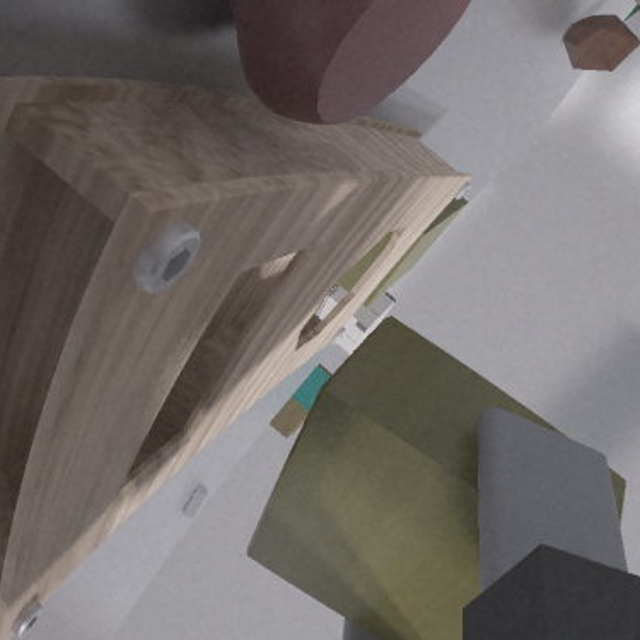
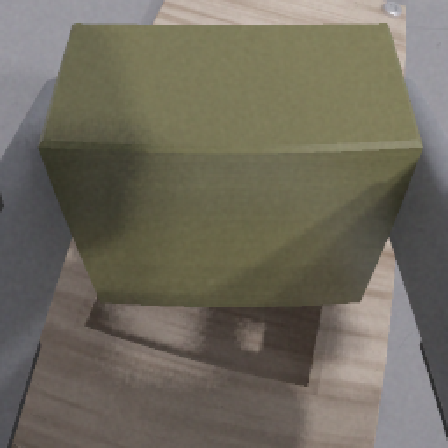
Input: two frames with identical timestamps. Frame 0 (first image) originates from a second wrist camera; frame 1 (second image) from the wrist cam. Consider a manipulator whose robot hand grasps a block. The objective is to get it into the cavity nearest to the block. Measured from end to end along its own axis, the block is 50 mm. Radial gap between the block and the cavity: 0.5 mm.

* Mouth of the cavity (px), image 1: (207, 376)
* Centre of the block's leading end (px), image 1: (307, 442)
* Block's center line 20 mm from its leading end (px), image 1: (401, 504)
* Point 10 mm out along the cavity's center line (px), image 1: (251, 413)
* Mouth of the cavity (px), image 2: (210, 309)
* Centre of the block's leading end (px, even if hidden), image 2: (230, 254)
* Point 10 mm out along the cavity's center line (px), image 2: (216, 293)
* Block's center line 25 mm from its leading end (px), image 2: (230, 185)
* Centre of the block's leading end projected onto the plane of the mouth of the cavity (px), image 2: (217, 292)
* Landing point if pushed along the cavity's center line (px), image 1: (220, 369)

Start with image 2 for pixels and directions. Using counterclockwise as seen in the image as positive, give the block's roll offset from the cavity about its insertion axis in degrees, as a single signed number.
13

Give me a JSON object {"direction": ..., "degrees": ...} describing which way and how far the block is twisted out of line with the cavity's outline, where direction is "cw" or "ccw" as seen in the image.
{"direction": "ccw", "degrees": 13}

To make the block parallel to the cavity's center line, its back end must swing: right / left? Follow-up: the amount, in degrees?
8° right

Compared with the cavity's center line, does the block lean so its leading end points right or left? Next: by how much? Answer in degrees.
8° right

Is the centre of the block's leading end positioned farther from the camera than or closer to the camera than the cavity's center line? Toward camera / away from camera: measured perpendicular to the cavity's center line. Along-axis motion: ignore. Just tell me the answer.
Farther

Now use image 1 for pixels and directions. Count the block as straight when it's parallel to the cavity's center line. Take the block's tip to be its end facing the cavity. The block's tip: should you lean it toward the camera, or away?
toward

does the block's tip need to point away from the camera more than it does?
no
